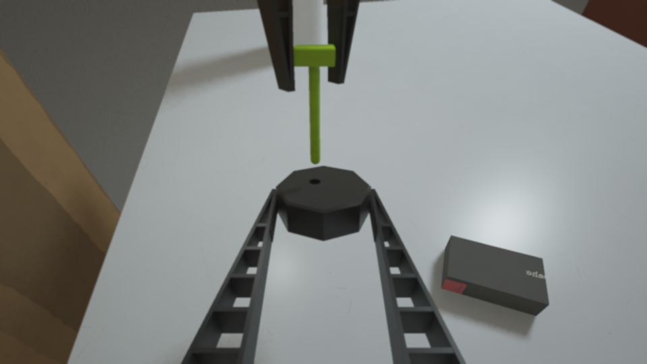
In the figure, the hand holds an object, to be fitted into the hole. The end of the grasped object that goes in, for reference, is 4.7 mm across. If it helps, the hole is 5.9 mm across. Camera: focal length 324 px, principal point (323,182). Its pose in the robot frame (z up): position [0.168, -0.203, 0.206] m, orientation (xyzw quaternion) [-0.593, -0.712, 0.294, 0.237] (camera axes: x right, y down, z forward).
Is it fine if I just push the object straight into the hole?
No. Move the object 3.3 mm farther from the camera. Then guide it straight in.

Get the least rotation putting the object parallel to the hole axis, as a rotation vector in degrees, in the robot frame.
[0, 0, 0]

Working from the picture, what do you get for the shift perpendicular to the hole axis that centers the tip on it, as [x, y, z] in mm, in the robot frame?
[-3.0, -1.1, -1.0]

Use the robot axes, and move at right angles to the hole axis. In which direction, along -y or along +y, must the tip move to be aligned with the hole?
-y

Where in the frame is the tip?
(315,163)

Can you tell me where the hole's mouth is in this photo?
(314,181)

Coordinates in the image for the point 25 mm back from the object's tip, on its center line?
(314,111)

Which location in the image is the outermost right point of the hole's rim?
(320,181)

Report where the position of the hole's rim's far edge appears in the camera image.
(314,178)

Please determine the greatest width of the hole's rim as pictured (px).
12

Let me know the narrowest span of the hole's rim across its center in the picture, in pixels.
6

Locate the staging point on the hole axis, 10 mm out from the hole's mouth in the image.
(314,163)

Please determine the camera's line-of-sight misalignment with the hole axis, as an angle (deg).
62

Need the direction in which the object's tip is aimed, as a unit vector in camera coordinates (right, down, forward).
[0.00, 0.88, 0.47]

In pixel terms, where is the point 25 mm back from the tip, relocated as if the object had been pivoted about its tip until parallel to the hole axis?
(314,111)

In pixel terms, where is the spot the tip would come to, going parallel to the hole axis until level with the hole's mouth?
(315,184)
